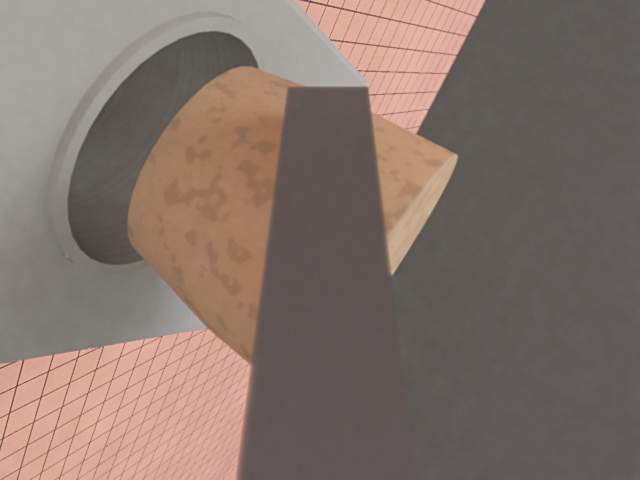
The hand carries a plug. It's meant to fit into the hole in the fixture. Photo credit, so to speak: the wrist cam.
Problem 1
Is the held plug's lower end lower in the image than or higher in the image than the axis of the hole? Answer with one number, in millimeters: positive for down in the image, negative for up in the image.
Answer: -1
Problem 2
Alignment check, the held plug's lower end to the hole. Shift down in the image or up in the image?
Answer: Down
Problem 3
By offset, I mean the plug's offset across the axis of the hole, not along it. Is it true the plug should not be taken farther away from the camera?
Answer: Yes
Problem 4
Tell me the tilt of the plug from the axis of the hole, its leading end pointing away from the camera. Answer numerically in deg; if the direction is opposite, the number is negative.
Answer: -6
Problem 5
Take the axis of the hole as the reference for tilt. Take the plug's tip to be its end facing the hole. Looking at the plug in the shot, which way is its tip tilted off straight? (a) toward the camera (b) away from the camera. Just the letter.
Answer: a
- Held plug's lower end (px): [204, 165]
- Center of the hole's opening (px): [176, 156]
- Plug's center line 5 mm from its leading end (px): [235, 185]
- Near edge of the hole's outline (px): [102, 106]
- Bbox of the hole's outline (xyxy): [67, 31, 261, 264]
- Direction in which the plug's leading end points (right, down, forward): [-0.82, -0.54, 0.19]
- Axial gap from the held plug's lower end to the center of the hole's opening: 3 mm
